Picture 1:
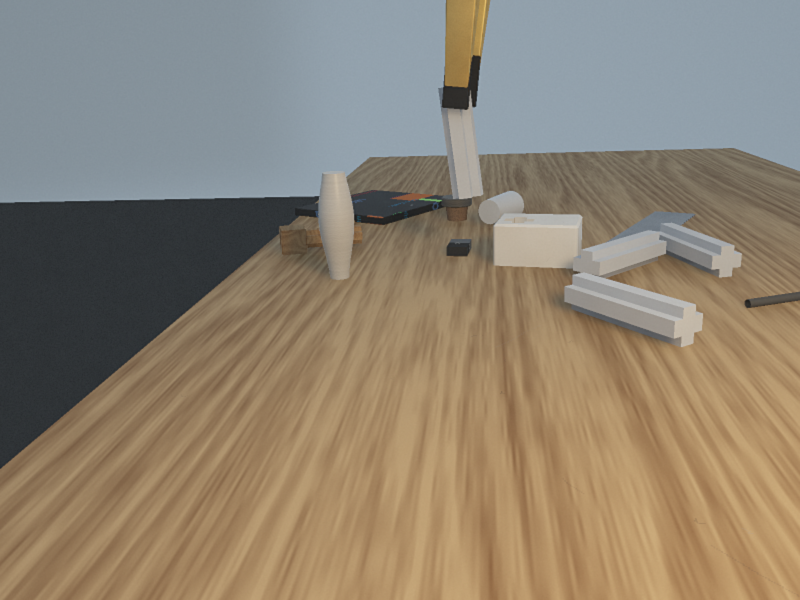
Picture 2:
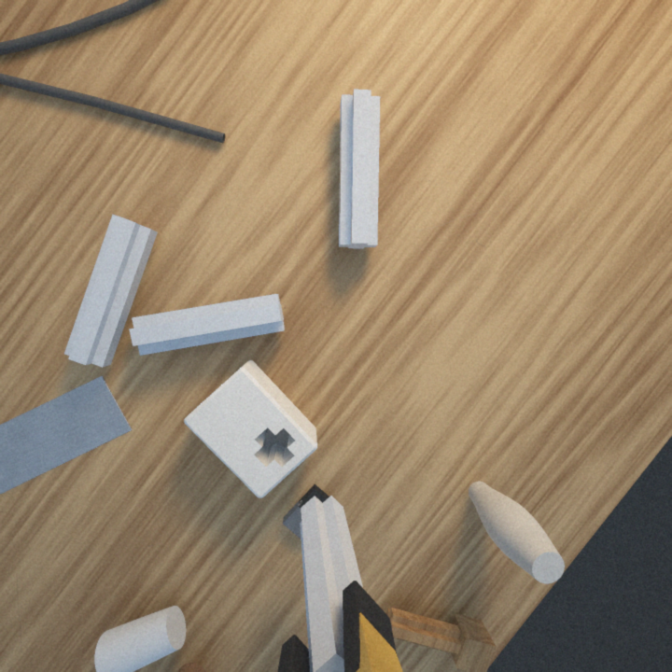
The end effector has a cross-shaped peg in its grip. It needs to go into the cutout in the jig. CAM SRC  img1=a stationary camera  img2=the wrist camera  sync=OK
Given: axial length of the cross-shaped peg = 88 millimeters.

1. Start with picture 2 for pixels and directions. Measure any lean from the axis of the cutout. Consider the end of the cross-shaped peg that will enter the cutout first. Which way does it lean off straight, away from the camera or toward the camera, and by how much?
Toward the camera, 6°
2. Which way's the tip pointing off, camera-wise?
Toward the camera.
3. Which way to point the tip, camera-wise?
Away from the camera.
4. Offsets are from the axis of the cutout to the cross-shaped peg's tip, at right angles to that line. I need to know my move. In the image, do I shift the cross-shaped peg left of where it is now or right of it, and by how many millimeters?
Left of it, 29 mm
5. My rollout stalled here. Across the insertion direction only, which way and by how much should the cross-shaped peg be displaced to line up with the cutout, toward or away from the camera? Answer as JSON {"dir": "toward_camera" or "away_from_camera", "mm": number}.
{"dir": "toward_camera", "mm": 30}
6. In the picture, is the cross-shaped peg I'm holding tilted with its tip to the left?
Yes
